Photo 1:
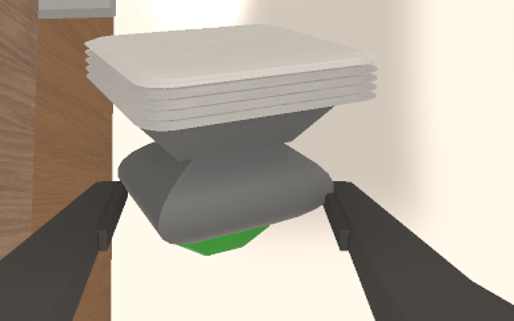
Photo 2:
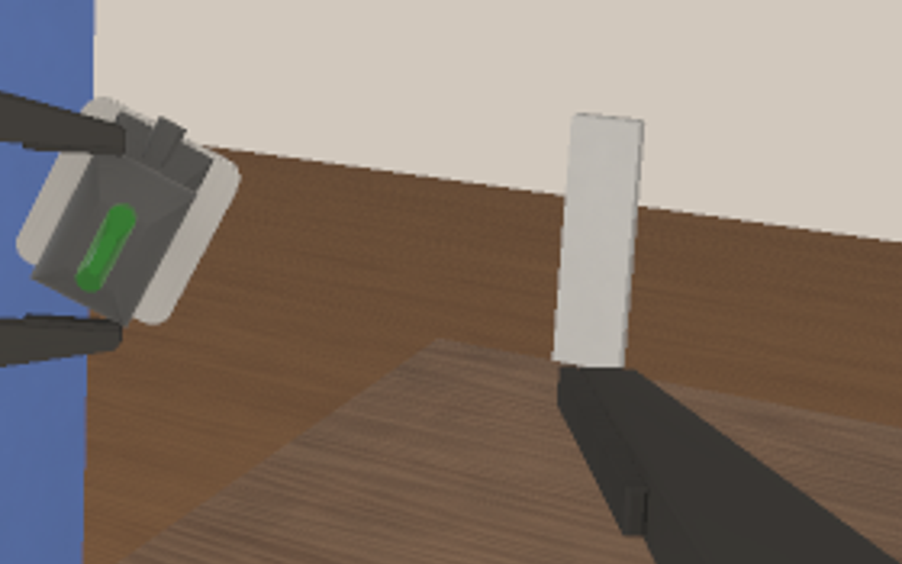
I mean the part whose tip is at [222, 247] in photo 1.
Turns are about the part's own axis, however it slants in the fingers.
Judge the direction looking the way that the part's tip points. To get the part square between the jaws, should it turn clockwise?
Yes
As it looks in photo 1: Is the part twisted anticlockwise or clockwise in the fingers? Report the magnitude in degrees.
Anticlockwise, 25°
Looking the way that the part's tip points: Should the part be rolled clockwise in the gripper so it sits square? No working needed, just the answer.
Yes
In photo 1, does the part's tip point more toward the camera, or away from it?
Away
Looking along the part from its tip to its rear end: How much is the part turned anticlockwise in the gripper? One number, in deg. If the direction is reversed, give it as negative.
-25
